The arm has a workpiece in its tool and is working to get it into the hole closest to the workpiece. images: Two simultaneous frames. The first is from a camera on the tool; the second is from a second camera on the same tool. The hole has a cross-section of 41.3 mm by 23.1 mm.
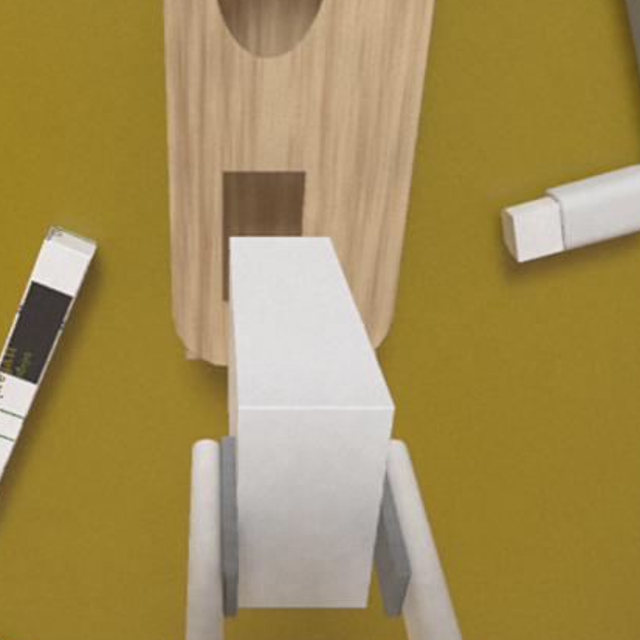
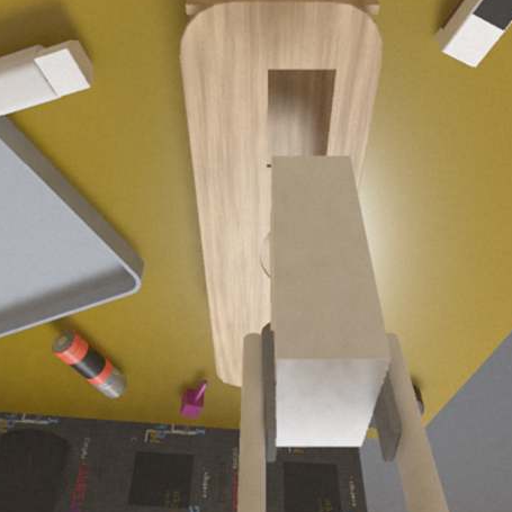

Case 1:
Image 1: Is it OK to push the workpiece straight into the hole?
Yes. It's lined up and straight, so guide it straight in.
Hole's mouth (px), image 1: [262, 240]
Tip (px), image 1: [275, 317]
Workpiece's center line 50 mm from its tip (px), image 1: [298, 458]
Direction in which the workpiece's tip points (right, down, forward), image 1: [0.00, -0.46, 0.89]
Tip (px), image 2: [306, 209]
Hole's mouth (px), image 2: [298, 122]
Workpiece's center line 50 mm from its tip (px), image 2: [319, 353]
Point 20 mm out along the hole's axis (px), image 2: [302, 155]
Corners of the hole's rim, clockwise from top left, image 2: [268, 69], [336, 69], [325, 167], [266, 167]
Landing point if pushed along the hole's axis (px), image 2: [297, 122]
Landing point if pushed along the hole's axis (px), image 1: [263, 240]
